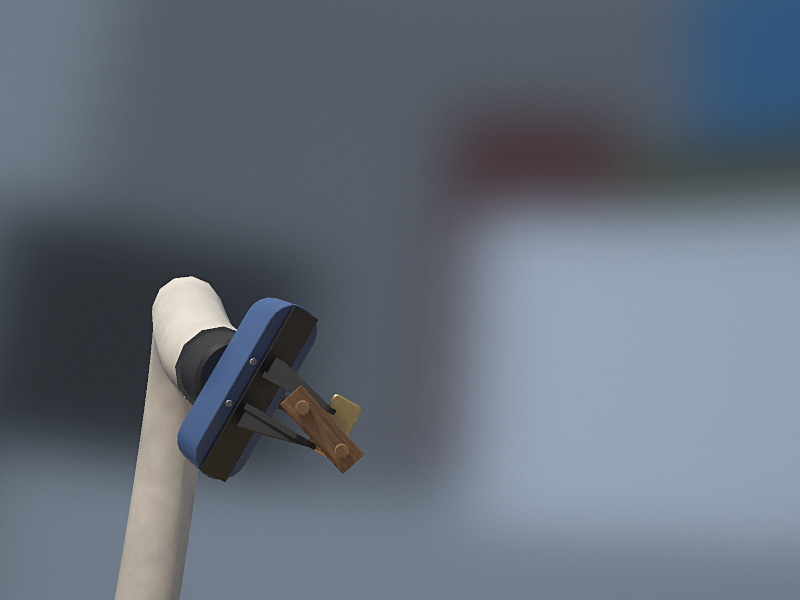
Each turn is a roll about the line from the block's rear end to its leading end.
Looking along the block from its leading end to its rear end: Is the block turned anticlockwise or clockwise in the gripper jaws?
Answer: Clockwise
